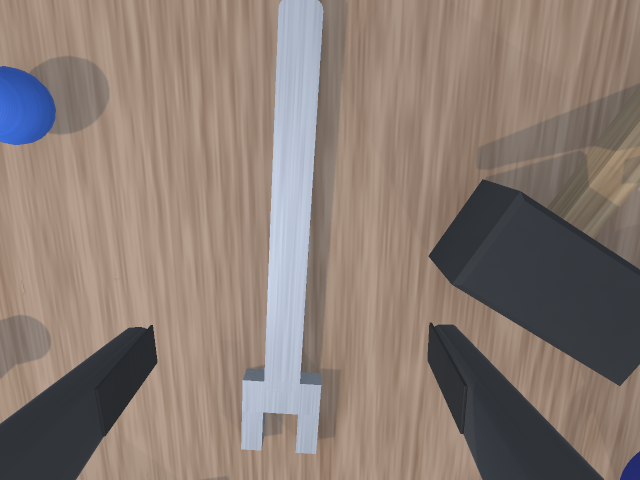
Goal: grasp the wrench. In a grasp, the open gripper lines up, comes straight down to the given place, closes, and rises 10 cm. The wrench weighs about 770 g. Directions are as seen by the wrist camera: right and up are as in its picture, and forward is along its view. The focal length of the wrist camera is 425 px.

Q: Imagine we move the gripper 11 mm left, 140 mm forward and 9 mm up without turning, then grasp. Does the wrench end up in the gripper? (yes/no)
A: yes

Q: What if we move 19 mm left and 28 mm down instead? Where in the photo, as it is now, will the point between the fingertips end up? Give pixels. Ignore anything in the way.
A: (225, 436)

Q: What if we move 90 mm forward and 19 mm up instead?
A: (303, 261)

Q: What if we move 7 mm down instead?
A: (291, 365)

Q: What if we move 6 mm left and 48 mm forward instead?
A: (284, 313)
